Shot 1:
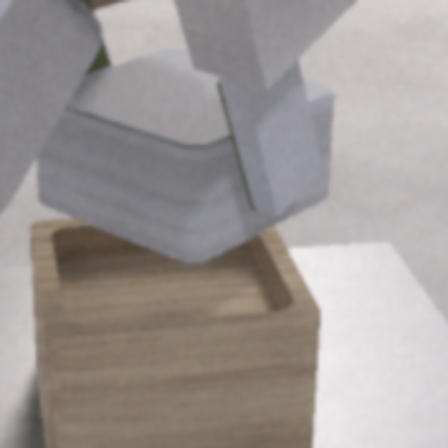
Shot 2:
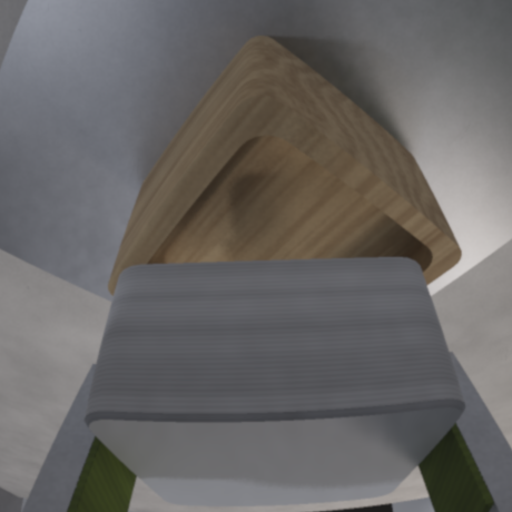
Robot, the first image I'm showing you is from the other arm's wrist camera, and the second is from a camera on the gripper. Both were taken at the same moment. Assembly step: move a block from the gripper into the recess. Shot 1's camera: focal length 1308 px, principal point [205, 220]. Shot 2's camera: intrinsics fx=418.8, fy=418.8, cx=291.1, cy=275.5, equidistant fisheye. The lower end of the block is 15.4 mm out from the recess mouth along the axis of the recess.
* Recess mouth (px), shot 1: [166, 266]
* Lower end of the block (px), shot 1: [184, 199]
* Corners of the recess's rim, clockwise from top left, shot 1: [49, 227], [250, 215], [299, 309], [67, 327]
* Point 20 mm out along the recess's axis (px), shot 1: [167, 179]
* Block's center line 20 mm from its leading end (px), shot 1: [185, 108]
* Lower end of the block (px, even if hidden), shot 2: [272, 348]
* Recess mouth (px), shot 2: [282, 274]
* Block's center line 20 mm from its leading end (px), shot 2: [276, 455]
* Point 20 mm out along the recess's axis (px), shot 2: [287, 361]
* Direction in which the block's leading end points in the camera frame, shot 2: [-0.06, -0.73, 0.68]
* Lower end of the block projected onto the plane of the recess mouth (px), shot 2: [270, 283]
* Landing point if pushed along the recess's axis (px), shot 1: [183, 265]
